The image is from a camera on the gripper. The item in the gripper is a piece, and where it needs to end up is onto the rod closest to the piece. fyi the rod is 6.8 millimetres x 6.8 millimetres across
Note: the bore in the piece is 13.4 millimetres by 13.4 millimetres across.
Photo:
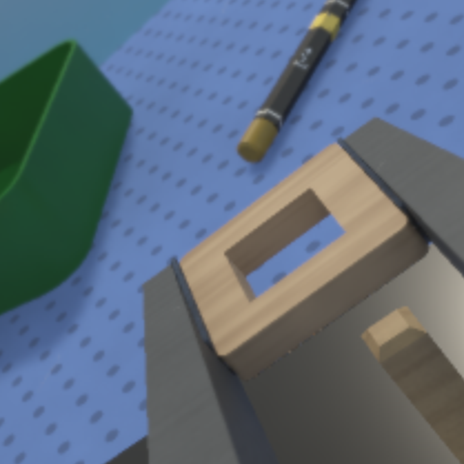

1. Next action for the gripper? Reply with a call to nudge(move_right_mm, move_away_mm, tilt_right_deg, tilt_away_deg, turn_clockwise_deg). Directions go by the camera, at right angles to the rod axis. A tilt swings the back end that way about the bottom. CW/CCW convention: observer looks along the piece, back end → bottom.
nudge(3.5, 0.0, 2, 0, 0)
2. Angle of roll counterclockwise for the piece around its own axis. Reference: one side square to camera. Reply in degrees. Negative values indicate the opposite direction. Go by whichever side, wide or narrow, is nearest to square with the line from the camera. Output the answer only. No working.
-4
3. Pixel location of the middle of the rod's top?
[388, 327]
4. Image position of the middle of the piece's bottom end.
[303, 269]
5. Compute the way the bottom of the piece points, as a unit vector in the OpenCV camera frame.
[0.67, 0.68, 0.29]
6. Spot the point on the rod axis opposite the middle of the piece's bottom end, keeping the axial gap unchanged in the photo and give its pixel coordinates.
[327, 252]
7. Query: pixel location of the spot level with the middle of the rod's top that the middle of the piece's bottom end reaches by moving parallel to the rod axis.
[364, 343]
